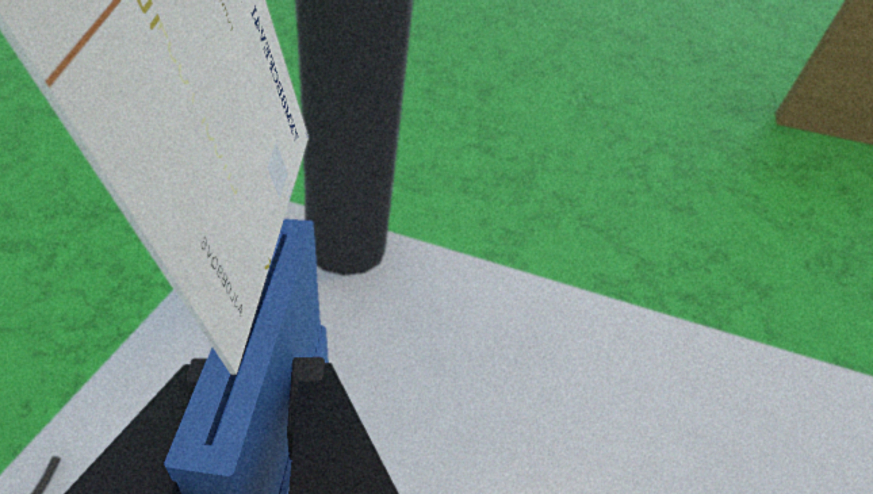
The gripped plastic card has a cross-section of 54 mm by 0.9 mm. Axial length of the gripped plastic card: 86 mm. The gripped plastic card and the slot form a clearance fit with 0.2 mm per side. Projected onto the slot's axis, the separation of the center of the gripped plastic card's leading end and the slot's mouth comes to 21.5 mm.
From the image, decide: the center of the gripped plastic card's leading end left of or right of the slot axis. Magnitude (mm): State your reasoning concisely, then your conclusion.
Leading end at (276, 236), slot at (252, 321)
Gap along the axis ≈ 21.5 mm
Pushed straight in, it lands at (288, 325)
Its miss has a component of 35.0 px right
Scale that way ≈ 5.26 px/mm
Offset = 35.0 / 5.26 = 6.7 mm
So: 6.7 mm right
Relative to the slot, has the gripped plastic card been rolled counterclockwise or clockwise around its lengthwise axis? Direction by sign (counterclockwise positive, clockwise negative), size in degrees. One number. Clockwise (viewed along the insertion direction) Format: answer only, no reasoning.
0
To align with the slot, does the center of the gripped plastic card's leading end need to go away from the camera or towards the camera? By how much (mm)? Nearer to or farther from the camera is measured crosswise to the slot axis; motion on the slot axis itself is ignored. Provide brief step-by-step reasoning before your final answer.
Leading end at (276, 236), slot at (252, 321)
Gap along the axis ≈ 21.5 mm
Pushed straight in, it lands at (288, 325)
Its miss has a component of 9.8 px towards the camera
Scale that way ≈ 3.8 px/mm
Offset = 9.8 / 3.8 = 2.6 mm
So: 2.6 mm away
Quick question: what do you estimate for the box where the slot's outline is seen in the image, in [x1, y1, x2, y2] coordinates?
[206, 235, 286, 438]
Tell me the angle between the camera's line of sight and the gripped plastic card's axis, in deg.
52
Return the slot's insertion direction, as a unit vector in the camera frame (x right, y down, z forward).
[0.03, 0.68, 0.74]
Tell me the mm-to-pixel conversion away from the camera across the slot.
3.8
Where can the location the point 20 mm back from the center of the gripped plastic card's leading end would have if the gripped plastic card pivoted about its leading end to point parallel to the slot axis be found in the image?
(261, 122)
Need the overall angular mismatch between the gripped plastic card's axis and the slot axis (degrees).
12
